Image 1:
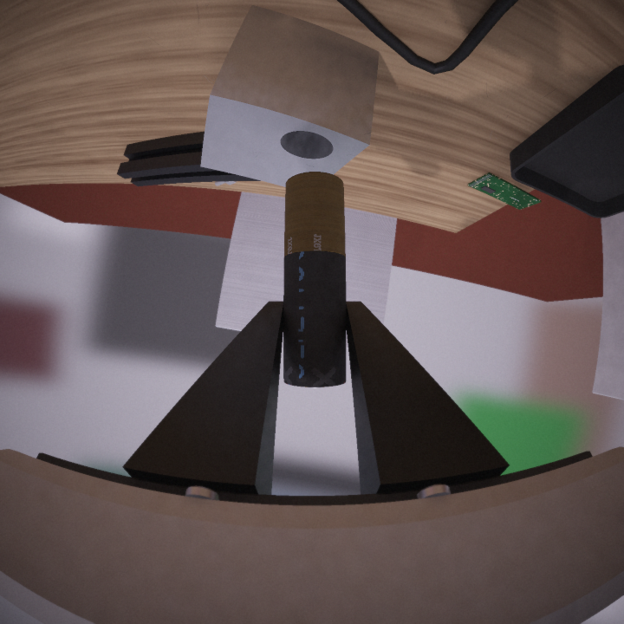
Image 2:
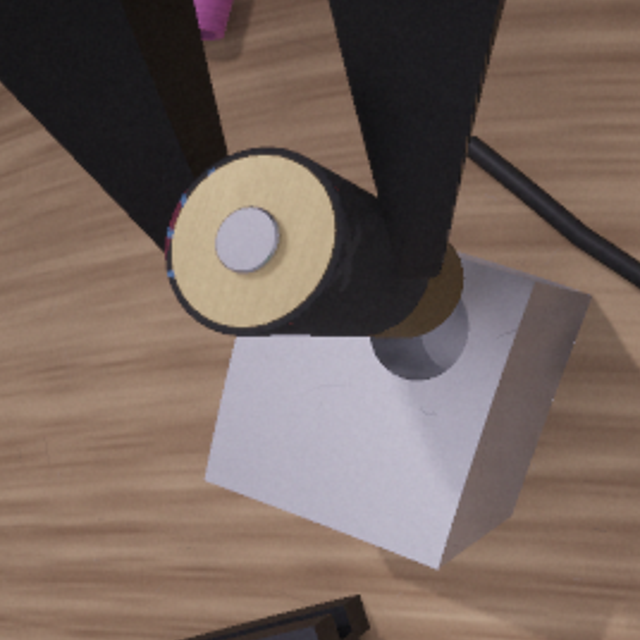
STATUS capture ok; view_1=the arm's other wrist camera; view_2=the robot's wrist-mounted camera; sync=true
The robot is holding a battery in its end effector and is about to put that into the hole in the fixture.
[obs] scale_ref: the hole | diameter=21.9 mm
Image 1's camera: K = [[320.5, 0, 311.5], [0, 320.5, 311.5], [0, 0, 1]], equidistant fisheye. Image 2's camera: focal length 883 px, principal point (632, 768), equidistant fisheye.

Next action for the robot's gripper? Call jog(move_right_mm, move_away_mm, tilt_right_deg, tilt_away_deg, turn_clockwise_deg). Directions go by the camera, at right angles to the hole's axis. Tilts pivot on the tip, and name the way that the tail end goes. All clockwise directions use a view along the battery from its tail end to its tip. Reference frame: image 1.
jog(-5.8, 8.9, -9, 2, 0)
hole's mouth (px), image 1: (306, 145)
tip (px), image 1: (314, 184)
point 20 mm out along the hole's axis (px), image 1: (298, 188)
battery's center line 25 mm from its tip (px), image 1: (314, 249)
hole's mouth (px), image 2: (418, 328)
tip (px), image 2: (406, 281)
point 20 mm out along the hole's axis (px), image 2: (377, 329)
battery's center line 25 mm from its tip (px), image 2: (367, 270)
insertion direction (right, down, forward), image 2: [0.15, -0.46, 0.88]
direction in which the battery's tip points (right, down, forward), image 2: [-0.01, -0.45, 0.89]
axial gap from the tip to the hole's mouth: 21.2 mm
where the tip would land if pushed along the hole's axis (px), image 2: (447, 286)
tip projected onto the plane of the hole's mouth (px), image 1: (323, 137)
